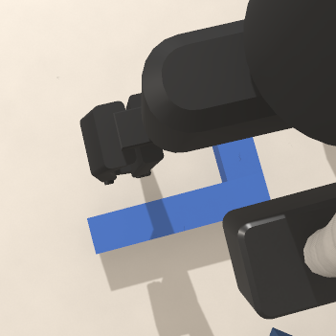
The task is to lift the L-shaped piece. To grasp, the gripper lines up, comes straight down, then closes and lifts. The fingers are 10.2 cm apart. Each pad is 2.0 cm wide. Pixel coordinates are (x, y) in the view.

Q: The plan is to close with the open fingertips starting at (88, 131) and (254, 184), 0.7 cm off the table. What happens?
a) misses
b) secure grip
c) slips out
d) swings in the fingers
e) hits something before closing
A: e
